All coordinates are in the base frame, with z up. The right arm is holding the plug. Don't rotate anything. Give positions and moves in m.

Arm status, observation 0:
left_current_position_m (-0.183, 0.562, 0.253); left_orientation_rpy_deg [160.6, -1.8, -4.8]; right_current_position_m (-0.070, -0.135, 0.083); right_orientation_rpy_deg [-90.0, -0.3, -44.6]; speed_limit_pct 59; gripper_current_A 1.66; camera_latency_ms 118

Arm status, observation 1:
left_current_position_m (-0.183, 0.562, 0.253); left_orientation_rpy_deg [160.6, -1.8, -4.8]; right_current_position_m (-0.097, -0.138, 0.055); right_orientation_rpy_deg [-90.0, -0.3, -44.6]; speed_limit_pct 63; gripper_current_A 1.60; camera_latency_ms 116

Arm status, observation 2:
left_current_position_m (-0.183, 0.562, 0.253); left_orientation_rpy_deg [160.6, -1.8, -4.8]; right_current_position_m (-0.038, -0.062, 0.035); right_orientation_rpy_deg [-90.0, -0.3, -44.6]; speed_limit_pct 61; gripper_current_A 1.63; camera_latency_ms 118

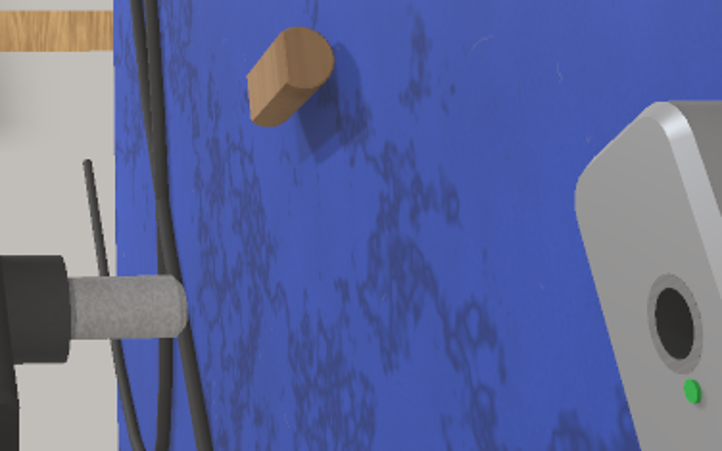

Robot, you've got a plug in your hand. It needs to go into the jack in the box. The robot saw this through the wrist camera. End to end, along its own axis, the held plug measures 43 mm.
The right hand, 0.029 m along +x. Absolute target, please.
(-0.009, -0.062, 0.035)
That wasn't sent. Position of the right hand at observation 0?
(-0.070, -0.135, 0.083)
